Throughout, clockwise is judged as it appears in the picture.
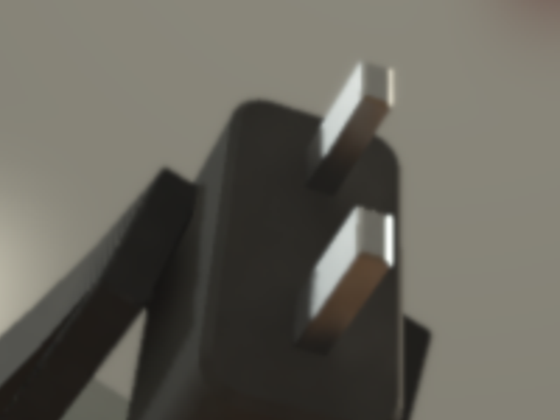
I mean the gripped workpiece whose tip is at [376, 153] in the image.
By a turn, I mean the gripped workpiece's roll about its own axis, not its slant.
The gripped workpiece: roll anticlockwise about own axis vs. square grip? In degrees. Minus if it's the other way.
+14.8
